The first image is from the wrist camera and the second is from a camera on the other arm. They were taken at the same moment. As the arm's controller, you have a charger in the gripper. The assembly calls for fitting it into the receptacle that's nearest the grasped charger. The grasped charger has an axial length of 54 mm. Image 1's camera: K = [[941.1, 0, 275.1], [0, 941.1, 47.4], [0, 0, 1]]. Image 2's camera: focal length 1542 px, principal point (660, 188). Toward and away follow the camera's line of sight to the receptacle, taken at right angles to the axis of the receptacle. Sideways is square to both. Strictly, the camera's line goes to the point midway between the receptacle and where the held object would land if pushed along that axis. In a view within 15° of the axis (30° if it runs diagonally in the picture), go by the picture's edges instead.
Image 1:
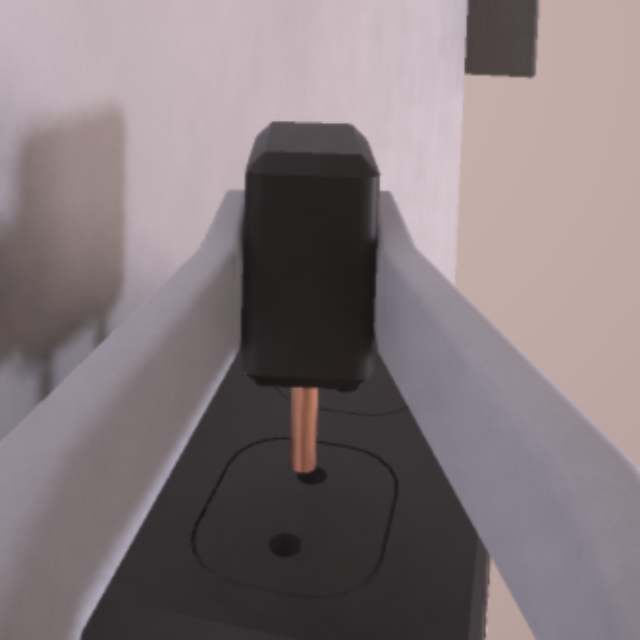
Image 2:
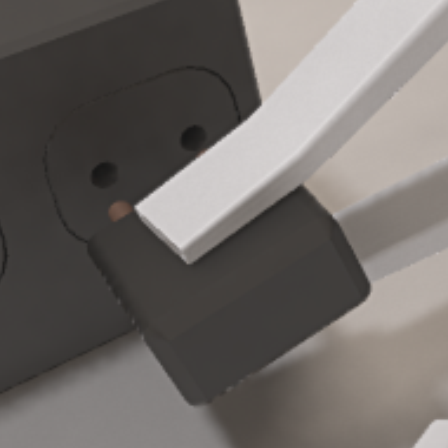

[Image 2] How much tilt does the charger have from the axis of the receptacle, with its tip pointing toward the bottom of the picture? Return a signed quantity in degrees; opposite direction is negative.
-6
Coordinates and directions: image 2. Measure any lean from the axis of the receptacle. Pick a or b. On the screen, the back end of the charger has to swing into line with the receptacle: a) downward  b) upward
b
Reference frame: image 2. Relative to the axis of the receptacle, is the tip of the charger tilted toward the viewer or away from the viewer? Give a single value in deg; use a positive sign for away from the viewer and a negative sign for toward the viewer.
+3
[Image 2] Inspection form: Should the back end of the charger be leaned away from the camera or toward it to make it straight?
The back end should be leaned 3° away from the camera.
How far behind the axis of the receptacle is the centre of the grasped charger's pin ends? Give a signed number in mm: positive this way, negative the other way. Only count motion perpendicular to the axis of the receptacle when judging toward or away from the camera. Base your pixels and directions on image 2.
-1.2
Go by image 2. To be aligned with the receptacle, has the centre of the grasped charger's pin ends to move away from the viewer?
Yes
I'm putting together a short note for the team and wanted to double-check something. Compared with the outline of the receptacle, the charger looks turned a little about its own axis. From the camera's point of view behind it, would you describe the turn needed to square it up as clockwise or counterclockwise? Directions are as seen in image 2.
Clockwise
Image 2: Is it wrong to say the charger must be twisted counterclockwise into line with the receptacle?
Yes
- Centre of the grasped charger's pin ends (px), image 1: (302, 440)
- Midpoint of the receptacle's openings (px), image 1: (298, 508)
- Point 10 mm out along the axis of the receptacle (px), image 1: (299, 456)
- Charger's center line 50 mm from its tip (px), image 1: (312, 159)
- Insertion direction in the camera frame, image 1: [0.00, 0.98, 0.19]
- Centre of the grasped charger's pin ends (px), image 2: (163, 183)
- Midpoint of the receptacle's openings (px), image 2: (149, 156)
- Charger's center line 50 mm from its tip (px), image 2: (260, 308)
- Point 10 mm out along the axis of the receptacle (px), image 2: (172, 175)
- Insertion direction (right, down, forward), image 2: [-0.65, -0.39, 0.65]
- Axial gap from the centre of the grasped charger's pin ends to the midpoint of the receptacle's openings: 11.5 mm
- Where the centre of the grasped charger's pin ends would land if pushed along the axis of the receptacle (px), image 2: (137, 161)
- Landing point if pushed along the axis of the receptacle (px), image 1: (302, 498)
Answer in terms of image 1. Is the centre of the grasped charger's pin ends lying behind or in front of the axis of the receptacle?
Behind
